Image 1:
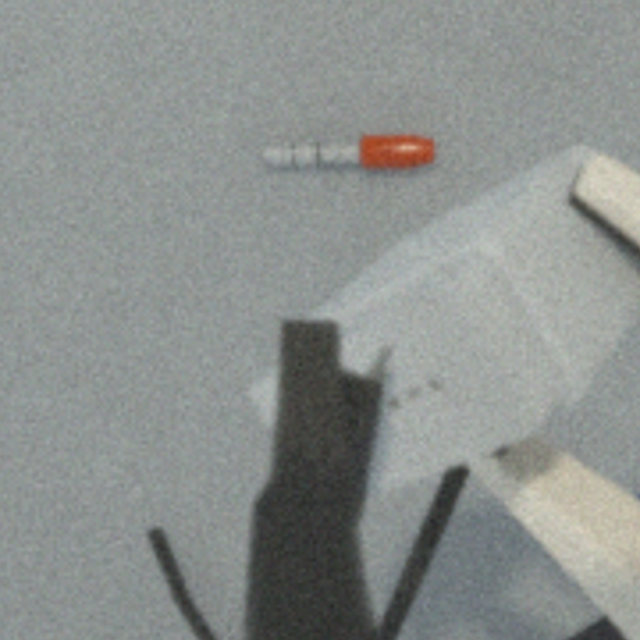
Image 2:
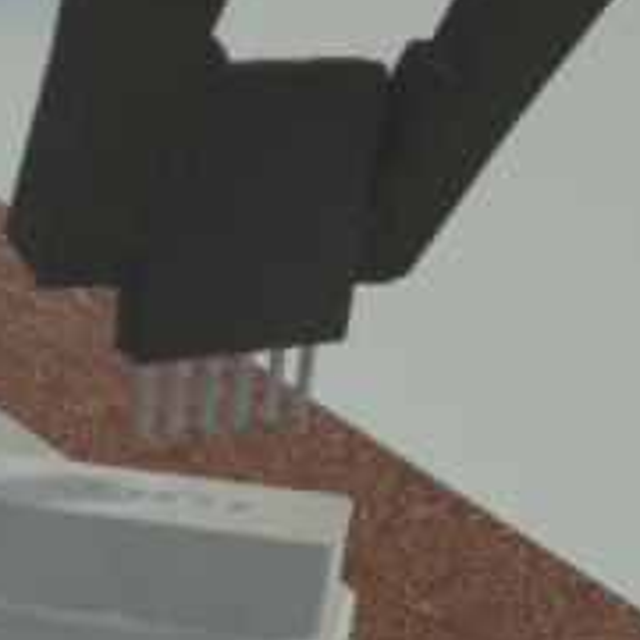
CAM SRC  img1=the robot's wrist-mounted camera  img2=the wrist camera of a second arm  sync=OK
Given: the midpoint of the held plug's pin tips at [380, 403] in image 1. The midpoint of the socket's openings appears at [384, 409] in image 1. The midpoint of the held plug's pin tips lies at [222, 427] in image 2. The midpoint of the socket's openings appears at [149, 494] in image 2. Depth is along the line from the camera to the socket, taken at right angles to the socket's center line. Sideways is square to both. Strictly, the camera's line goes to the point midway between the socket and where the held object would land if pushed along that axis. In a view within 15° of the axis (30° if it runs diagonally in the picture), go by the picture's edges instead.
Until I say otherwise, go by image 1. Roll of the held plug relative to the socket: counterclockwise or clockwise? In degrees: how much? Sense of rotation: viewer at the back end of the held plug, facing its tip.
counterclockwise, 41°
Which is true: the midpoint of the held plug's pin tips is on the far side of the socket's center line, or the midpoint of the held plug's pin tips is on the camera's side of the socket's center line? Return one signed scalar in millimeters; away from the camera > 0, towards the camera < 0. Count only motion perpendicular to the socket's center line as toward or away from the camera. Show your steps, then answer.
Image 1: tip at [380, 403], socket at [384, 409]
Image 2: tip at [222, 427], socket at [149, 494]
Let g be the gap along the axis, d the offset away from image 1's camera, and s the offset to the right in image 1
s ≈ -0.7 mm
In image 1 it looks -0.1 mm out along the axis: 0.69 g + 0.73 d = -0.1
In image 2 it looks 5.0 mm out along the axis: 0.98 g - 0.02 d - 0.22 s = 5.0
Solving: g = 4.8 mm, d = -4.7 mm
Answer: -4.7
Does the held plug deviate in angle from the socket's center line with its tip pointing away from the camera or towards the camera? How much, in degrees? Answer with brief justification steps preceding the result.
Tip at [380, 403]
10 mm back along its center line: [333, 478]
If it were straight, that would be at [321, 463]
The difference has a component of 3.4 px away from the camera
At about 8.38 px/mm, that's 3.4 / 8.38 = 0.4 mm
Its back end leans asin(0.4 / 10) = 2° that way, so its tip points towards the camera
Answer: towards, 2°
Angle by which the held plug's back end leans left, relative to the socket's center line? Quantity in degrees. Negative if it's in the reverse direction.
-9
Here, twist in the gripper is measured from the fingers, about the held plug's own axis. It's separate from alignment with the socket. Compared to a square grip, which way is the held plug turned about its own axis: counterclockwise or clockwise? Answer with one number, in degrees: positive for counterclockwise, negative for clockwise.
-8
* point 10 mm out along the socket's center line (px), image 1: [329, 466]
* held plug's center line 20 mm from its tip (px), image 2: [257, 108]
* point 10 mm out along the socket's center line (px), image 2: [164, 348]
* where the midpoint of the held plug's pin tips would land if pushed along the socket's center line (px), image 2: [214, 496]
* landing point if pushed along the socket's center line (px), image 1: [406, 376]
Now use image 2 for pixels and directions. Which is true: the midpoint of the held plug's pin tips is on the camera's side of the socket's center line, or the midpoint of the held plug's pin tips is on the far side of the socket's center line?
far side
